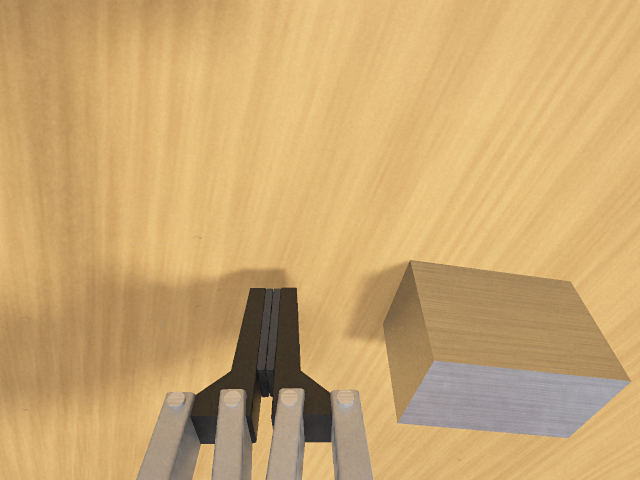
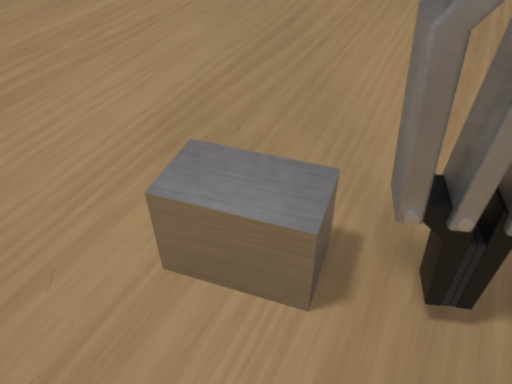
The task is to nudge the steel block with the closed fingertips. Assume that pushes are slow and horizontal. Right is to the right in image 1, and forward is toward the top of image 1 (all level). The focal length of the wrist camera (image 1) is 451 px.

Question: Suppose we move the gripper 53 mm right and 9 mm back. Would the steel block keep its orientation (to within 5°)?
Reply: Yes.

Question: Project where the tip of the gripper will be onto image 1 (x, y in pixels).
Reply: (419, 318)

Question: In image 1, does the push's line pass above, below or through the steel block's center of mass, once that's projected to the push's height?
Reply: Through it
